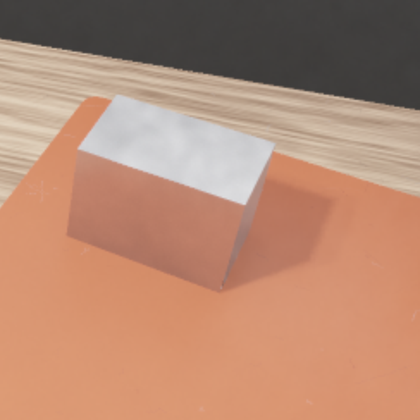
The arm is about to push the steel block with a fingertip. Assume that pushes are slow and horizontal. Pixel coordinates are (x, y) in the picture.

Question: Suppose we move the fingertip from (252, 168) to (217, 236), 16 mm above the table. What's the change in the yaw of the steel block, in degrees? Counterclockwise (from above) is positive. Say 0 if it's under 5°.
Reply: -55
